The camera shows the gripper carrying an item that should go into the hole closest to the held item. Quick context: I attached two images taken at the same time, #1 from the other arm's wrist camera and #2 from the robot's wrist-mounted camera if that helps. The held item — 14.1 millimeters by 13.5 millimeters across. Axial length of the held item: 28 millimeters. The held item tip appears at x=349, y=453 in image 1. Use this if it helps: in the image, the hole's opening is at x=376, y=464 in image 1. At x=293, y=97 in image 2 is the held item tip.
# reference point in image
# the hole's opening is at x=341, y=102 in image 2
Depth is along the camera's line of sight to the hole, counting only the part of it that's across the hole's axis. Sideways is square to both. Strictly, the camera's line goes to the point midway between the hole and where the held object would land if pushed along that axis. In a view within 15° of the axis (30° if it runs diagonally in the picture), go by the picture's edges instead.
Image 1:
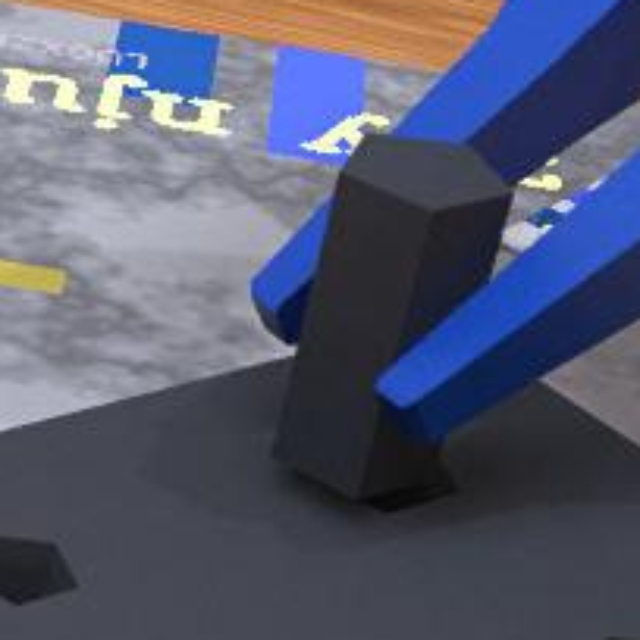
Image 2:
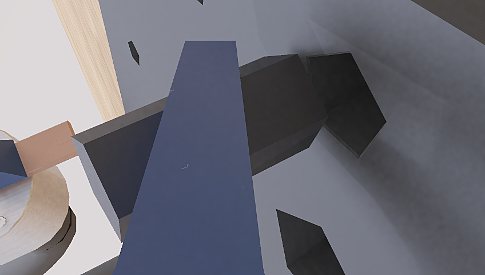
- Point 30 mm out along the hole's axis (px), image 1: x=455, y=169
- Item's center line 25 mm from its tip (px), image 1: x=414, y=204
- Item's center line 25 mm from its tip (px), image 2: x=122, y=175
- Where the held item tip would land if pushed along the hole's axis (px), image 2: x=313, y=88
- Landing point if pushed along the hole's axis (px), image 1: x=341, y=486
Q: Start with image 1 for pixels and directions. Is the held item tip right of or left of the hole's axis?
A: Left
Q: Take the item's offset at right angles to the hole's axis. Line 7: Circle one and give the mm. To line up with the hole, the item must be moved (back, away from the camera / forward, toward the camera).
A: Back, away from the camera, 5.2 mm
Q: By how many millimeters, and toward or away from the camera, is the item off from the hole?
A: 5.2 mm toward the camera.
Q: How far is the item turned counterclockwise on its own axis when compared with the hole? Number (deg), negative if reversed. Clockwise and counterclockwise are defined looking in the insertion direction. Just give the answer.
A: -1
